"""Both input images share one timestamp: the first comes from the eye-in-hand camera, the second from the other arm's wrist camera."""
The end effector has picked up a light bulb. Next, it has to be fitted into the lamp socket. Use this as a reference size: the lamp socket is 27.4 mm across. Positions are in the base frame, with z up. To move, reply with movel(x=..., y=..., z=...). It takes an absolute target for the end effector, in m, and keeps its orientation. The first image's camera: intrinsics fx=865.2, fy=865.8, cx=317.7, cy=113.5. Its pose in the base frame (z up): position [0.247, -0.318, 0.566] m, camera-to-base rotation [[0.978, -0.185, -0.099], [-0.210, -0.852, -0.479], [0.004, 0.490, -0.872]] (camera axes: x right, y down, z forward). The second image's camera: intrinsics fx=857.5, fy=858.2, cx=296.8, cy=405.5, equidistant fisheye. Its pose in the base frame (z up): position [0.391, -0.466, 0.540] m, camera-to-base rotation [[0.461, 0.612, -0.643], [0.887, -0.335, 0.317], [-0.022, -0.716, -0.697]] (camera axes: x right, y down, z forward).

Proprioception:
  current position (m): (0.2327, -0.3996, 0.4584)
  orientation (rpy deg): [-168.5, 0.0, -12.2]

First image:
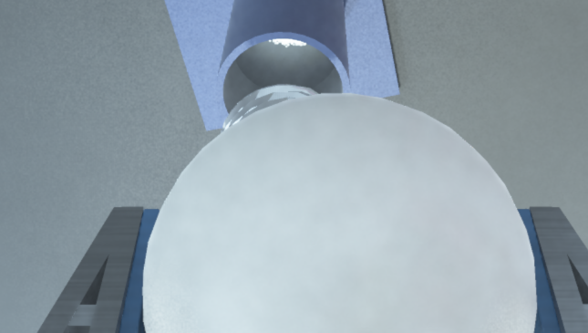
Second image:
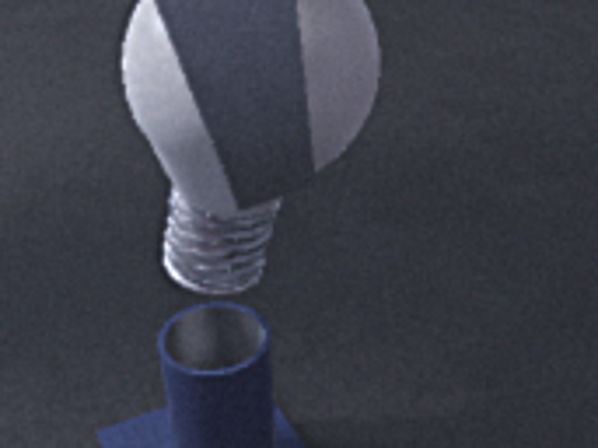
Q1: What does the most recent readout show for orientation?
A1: [-168.5, 0.0, -12.2]
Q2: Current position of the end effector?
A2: (0.2327, -0.3996, 0.4584)
